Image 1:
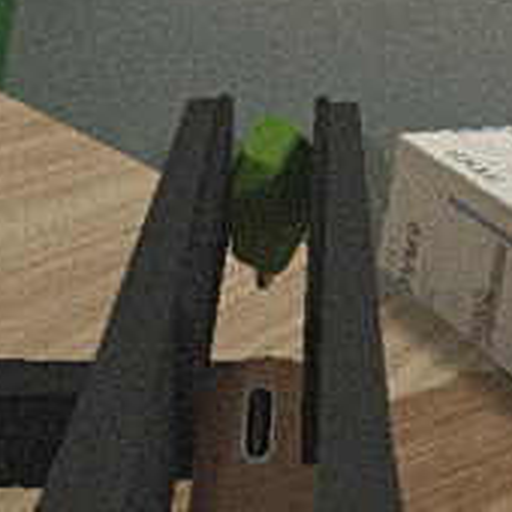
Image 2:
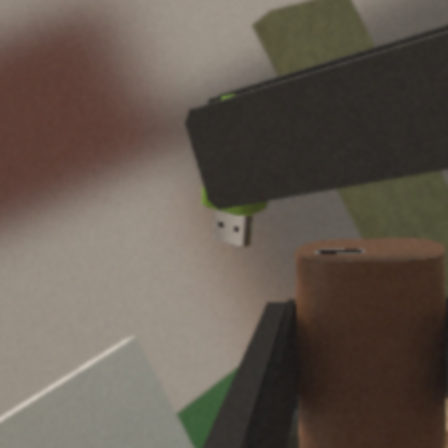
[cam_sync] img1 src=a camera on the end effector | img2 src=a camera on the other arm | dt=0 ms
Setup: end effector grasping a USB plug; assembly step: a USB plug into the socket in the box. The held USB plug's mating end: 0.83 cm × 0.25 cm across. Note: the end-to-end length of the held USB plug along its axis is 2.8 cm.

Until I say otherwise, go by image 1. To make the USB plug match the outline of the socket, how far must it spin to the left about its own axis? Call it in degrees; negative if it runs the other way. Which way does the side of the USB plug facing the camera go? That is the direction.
-24
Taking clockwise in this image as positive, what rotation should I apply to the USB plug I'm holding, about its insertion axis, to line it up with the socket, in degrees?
-24°
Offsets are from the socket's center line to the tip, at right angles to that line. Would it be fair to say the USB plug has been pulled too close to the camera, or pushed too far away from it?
pushed
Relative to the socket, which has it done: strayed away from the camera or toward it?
away
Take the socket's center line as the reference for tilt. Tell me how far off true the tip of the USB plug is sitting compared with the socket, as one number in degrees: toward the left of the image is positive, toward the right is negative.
-5°
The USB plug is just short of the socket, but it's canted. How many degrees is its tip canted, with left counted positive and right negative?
-5°
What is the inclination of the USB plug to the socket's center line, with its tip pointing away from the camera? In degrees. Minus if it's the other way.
8
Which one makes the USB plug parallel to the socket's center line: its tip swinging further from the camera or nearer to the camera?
nearer
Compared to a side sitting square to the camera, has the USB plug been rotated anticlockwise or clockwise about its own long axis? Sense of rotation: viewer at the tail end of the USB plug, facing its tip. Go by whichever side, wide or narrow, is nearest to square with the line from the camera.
clockwise
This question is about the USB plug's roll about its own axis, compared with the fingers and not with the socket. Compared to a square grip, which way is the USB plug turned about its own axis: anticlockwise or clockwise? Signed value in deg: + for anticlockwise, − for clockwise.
-24
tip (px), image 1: x=273, y=262
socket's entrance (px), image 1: x=258, y=421
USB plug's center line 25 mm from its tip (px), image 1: x=270, y=152
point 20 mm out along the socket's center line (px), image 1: x=273, y=318
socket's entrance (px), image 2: x=339, y=251
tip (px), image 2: x=231, y=241
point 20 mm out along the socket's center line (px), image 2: x=337, y=147
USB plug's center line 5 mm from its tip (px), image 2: x=233, y=216
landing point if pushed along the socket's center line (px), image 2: x=231, y=252
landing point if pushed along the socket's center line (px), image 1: x=271, y=273
